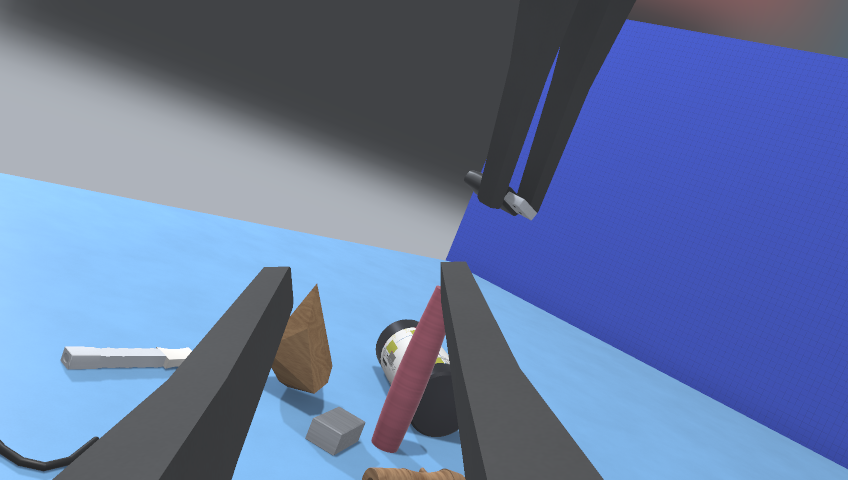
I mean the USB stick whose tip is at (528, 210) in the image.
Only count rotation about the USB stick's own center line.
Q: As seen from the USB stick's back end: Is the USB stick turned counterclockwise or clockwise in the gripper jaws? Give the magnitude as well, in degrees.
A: Counterclockwise, 28.2 degrees
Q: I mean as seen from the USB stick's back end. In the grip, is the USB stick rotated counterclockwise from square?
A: Yes
